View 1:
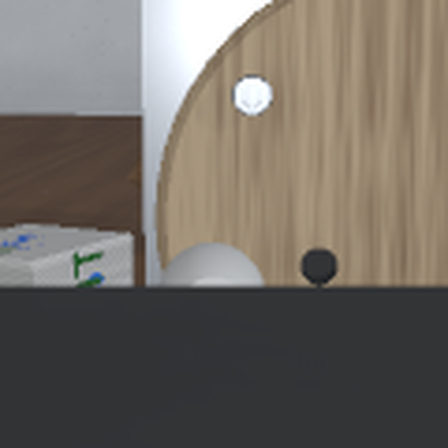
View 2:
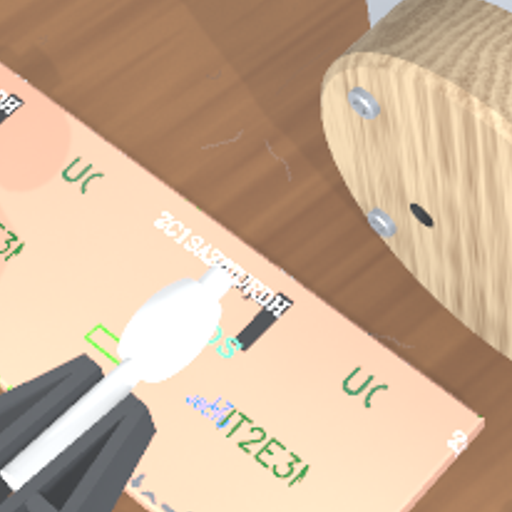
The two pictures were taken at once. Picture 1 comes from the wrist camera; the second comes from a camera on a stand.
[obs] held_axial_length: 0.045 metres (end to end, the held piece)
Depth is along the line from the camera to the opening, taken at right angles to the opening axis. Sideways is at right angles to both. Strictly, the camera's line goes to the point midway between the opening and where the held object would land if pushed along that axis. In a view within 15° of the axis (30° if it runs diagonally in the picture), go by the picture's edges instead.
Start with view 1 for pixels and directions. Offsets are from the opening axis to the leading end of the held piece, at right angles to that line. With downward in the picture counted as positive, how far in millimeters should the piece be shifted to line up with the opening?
+5 mm
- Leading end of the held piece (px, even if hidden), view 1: (209, 274)
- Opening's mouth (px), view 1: (319, 266)
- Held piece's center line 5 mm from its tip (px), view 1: (210, 283)
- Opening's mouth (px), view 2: (421, 215)
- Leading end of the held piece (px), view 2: (223, 274)
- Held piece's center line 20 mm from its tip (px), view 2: (136, 365)
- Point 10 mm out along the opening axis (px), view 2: (380, 255)
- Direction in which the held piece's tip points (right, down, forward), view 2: [0.61, -0.65, 0.46]
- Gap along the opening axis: 31 mm
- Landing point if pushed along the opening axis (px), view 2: (354, 150)
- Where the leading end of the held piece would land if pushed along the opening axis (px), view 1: (216, 228)
